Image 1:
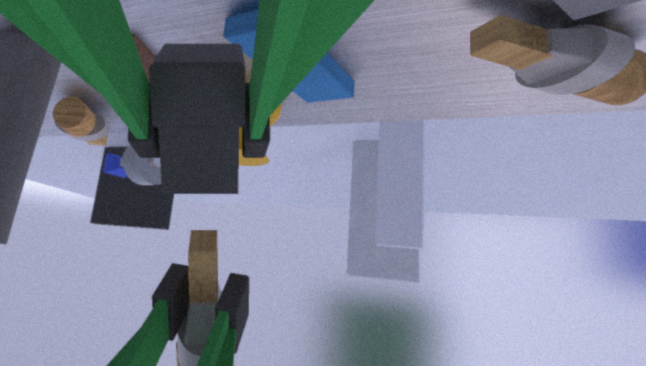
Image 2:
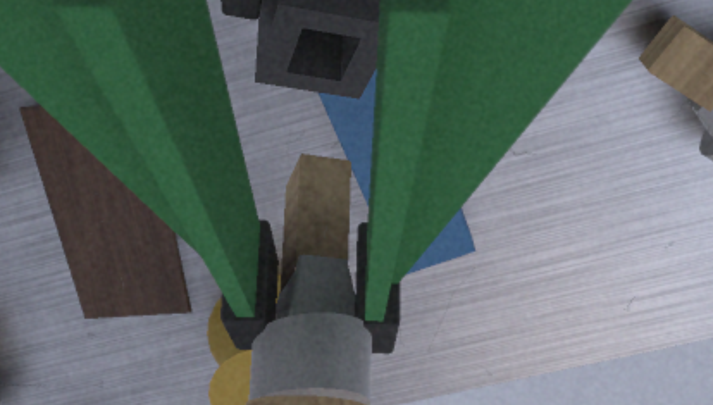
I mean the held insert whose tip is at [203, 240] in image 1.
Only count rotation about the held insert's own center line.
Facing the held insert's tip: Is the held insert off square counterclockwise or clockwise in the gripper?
Counterclockwise
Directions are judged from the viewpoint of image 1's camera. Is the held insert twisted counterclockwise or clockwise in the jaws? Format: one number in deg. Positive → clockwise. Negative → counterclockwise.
-15
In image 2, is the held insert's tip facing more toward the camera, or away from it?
Away
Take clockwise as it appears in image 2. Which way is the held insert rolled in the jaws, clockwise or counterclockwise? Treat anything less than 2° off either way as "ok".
Clockwise
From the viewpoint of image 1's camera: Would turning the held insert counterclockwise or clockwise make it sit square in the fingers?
Clockwise
